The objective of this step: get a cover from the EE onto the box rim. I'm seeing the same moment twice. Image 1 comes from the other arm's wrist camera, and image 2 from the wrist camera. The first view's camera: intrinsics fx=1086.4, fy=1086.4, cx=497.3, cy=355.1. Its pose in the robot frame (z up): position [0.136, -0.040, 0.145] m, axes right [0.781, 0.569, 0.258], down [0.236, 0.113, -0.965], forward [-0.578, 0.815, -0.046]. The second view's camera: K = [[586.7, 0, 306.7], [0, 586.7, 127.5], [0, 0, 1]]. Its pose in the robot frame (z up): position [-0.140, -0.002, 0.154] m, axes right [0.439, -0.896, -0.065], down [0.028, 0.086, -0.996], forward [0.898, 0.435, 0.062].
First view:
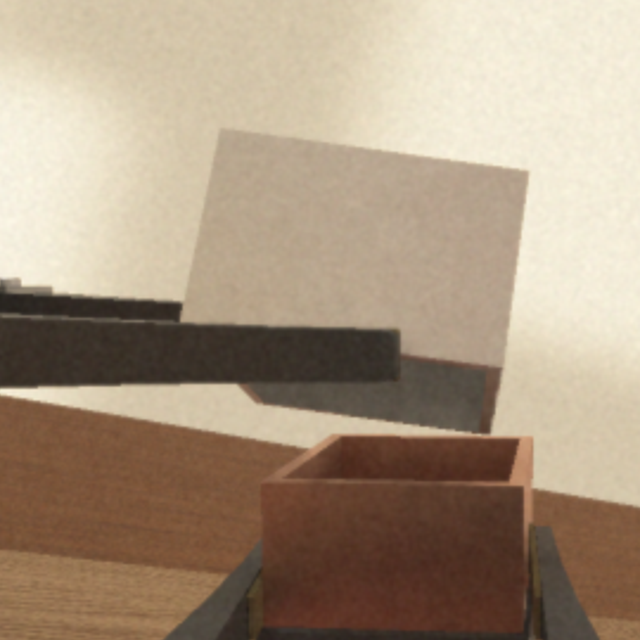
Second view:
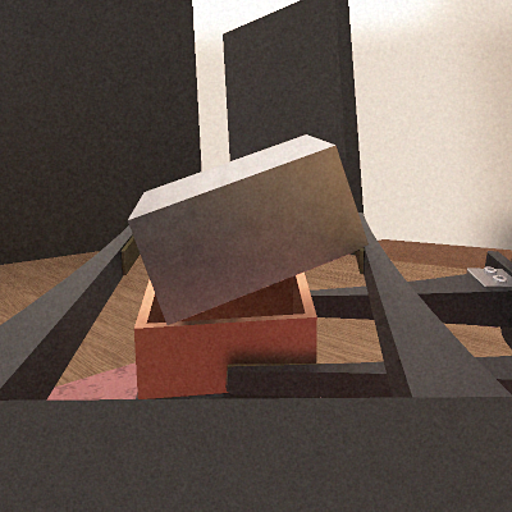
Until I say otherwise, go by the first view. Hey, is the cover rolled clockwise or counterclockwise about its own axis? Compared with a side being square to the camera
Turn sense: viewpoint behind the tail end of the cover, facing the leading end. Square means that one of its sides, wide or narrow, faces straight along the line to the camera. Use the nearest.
Clockwise

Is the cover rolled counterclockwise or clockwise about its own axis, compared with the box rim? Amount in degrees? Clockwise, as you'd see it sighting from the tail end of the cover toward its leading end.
4° counterclockwise

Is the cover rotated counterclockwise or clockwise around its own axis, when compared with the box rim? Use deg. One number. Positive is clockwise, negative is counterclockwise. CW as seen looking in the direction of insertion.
-4

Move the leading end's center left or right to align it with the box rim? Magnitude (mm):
9 mm right

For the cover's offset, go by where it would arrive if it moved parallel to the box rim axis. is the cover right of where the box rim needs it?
no

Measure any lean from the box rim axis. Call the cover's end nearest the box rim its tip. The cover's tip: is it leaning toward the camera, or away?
toward

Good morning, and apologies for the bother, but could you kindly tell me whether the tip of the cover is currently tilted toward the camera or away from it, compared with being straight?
Toward

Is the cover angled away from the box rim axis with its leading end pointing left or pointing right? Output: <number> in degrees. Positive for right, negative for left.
-9

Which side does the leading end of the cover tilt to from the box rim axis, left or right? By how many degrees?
9° left

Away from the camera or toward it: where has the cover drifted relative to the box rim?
Toward it

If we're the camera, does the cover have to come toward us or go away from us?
away from us

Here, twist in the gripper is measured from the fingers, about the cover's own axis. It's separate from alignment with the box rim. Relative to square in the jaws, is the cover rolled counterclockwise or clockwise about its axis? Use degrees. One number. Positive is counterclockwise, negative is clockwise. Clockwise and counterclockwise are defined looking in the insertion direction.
10
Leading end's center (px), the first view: (359, 389)
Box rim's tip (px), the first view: (414, 456)
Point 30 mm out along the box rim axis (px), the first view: (415, 283)
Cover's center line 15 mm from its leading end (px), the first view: (373, 302)
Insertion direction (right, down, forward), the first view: [-0.01, 1.00, 0.07]
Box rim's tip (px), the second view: (227, 291)
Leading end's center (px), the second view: (262, 262)
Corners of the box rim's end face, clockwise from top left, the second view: (152, 269), (301, 262), (317, 317), (133, 328)
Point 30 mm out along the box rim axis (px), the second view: (225, 201)
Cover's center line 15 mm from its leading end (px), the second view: (246, 216)
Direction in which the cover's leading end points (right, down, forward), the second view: [0.32, 0.94, 0.11]
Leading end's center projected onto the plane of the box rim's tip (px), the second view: (263, 300)
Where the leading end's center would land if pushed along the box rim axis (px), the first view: (359, 466)
